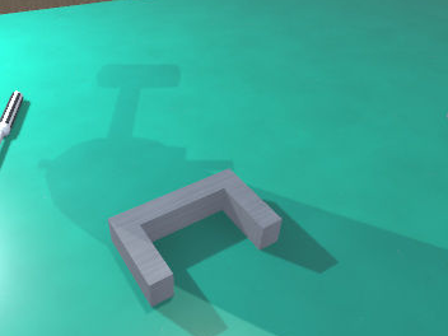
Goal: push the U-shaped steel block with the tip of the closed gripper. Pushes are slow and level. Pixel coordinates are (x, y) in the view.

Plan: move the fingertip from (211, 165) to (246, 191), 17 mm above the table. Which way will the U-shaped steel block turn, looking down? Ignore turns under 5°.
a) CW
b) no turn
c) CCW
a

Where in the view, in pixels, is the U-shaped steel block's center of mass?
(188, 222)

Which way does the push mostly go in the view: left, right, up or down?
right
